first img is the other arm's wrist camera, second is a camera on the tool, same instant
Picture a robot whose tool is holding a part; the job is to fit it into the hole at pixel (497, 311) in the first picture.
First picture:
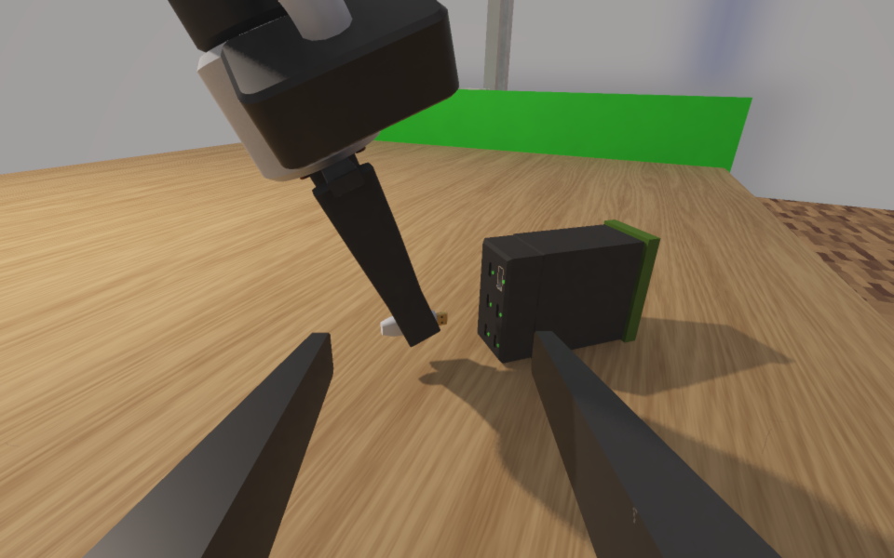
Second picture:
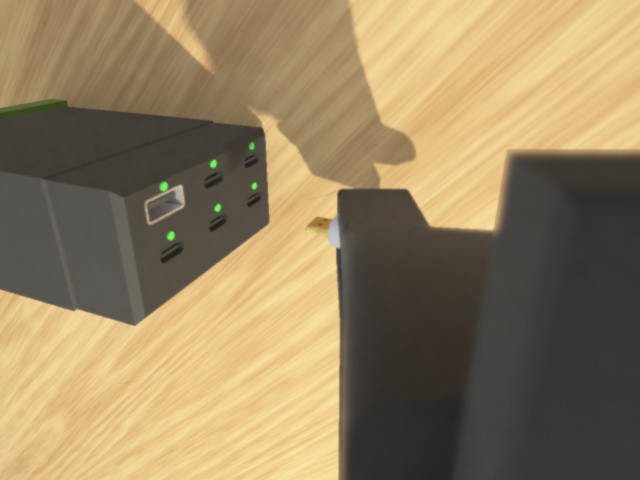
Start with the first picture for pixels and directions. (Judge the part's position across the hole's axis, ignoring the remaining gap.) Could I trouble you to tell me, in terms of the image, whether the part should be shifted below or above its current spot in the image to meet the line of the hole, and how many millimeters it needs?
Below, 1.1 mm
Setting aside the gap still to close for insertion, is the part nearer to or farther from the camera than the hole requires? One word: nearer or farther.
farther
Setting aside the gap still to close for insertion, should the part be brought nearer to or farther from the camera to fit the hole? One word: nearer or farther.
nearer
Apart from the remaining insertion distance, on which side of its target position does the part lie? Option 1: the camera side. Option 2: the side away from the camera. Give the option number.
2
